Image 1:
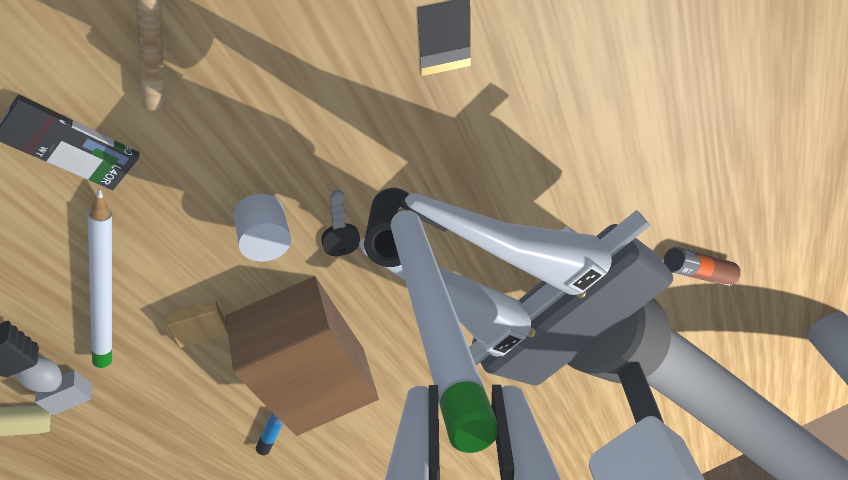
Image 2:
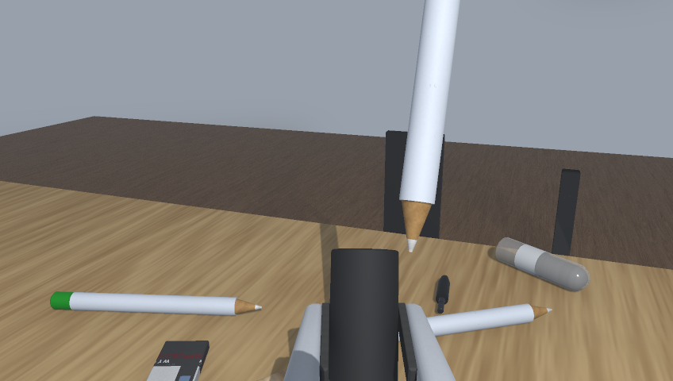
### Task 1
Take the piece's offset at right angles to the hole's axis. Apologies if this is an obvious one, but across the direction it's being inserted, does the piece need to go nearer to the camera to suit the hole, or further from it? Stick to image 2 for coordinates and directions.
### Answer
nearer

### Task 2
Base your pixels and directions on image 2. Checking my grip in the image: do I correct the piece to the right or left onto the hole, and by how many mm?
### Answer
Left, 13 mm

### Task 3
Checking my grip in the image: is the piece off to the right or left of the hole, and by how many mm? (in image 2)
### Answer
Right, 13 mm

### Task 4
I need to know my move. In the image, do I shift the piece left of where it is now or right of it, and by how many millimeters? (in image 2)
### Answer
Left of it, 13 mm

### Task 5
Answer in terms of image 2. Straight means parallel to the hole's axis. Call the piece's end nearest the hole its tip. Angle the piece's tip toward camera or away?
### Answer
toward

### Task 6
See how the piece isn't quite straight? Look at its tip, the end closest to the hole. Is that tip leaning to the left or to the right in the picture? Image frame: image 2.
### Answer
Left

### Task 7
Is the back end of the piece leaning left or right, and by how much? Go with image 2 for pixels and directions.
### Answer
Right, 7°
